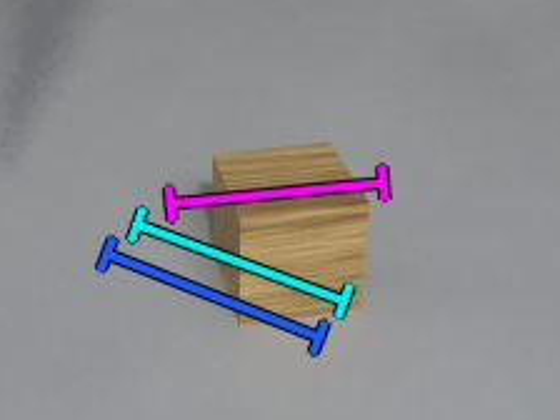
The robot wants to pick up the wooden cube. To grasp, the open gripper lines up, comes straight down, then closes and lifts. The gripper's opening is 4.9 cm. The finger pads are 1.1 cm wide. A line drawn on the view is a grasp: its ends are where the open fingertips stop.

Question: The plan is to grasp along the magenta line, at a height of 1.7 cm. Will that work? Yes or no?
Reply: Yes
